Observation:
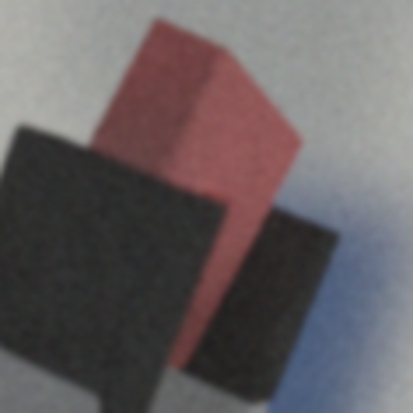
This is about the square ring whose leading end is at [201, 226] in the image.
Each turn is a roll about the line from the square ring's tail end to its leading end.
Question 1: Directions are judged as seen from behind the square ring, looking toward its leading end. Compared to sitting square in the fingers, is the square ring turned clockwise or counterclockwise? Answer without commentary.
Counterclockwise
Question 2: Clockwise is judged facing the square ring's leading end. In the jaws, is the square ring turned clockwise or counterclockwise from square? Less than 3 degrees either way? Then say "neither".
Clockwise
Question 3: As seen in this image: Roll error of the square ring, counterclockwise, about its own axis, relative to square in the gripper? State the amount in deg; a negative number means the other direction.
-9
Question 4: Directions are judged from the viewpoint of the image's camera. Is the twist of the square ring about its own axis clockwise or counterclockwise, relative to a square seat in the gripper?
Clockwise
